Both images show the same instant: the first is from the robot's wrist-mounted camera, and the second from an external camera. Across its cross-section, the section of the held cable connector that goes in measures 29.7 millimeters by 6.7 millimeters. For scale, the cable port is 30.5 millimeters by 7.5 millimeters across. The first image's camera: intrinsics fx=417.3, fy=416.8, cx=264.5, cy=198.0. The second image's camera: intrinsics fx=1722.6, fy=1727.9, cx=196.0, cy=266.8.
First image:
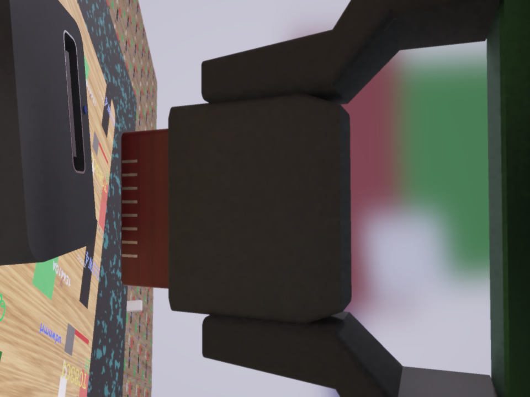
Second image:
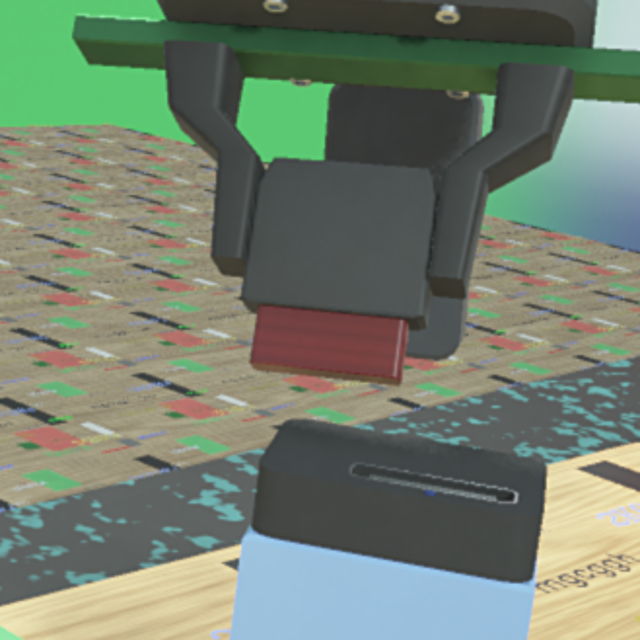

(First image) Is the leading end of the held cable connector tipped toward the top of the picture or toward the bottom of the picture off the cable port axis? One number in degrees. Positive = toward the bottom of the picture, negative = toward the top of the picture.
0

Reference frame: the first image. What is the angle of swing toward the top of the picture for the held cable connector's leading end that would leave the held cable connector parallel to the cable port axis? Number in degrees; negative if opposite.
0

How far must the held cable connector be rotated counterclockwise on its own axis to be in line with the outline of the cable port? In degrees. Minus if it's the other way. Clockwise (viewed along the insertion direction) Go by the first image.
2

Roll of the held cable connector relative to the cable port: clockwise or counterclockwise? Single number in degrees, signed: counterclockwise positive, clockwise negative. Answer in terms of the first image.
-2

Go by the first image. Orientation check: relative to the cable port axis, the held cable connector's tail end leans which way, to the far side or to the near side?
Near side

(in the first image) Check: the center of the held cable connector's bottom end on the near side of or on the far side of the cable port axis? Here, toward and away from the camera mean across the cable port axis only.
Near side

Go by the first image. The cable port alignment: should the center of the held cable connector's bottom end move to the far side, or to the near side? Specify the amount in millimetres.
16 mm to the far side
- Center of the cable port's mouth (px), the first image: (74, 103)
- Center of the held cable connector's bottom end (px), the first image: (131, 208)
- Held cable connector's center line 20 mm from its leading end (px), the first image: (221, 208)
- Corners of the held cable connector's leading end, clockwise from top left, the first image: (120, 130), (142, 136), (142, 280), (120, 286)
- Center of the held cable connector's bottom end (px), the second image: (325, 374)
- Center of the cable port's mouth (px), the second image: (433, 483)
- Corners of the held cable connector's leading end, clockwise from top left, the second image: (247, 362), (399, 378), (402, 386), (253, 370)
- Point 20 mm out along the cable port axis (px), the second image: (448, 380)
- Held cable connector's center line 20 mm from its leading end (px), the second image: (338, 276)
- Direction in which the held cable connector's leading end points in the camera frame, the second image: [-0.15, 0.95, -0.27]
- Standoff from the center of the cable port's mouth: 14 mm
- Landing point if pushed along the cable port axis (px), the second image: (316, 441)
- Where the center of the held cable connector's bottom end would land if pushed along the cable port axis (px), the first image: (60, 213)
